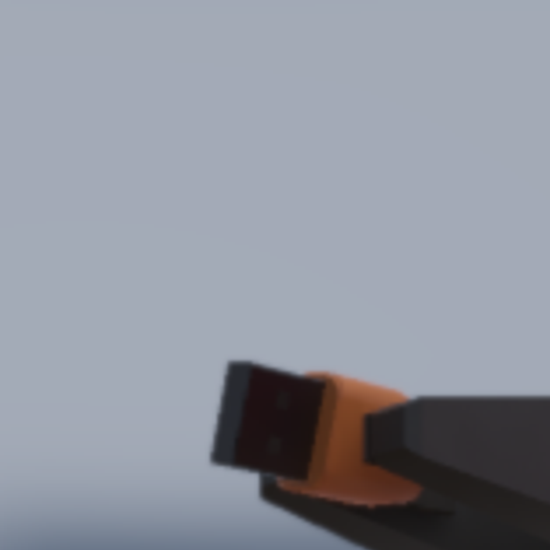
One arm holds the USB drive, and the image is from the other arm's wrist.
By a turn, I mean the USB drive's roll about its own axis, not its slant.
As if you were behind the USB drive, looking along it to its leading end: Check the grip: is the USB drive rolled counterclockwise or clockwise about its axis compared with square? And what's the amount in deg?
15.1 deg counterclockwise
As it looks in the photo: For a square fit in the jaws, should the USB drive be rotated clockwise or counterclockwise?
counterclockwise
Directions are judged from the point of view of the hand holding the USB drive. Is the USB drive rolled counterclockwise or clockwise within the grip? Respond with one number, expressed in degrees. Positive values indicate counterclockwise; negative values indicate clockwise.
15.1
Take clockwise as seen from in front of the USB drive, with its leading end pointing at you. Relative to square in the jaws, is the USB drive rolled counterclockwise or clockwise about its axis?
clockwise
